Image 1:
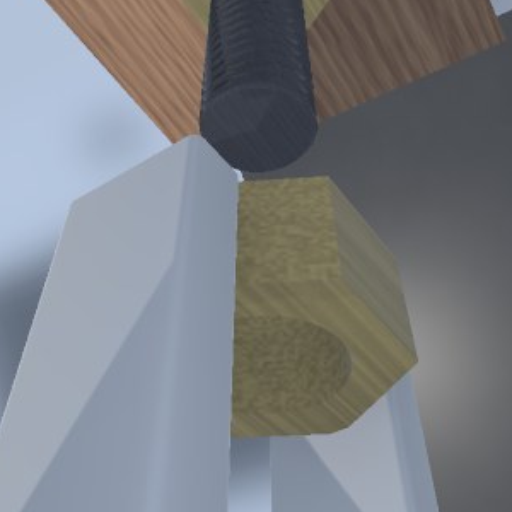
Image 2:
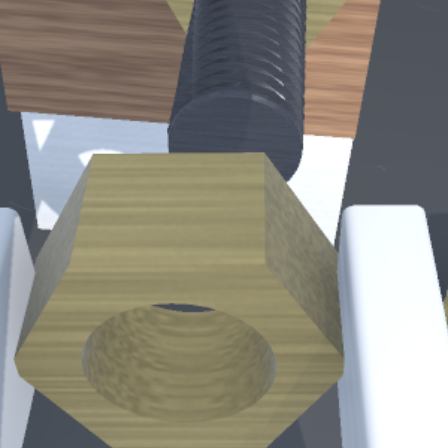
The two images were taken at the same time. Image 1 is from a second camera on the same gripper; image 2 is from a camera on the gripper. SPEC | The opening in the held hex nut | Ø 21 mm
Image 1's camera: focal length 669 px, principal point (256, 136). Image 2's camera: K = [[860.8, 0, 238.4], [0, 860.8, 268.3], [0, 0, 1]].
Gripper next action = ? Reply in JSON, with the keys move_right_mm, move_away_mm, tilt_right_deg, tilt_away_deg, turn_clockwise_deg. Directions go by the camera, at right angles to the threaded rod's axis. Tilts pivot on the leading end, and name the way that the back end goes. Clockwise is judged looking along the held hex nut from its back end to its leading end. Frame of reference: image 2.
{"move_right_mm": 4.3, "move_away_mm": 1.3, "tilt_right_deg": -3, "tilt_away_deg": -1, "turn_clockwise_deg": 0}
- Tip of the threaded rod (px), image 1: (257, 132)
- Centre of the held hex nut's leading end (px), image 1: (264, 263)
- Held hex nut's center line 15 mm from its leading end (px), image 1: (265, 354)
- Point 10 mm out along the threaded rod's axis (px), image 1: (258, 174)
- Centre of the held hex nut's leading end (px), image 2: (188, 255)
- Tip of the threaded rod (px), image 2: (234, 151)
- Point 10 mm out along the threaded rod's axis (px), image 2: (229, 196)
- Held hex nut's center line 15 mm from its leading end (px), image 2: (180, 353)
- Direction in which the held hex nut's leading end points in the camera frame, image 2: [0.02, -0.72, 0.69]
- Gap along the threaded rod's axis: 23.5 mm
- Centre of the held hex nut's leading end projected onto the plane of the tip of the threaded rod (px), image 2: (205, 139)
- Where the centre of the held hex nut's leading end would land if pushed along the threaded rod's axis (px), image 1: (262, 152)

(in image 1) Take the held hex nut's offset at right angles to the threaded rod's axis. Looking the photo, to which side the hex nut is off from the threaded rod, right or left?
Right

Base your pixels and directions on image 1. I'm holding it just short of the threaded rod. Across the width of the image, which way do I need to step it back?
To the left.
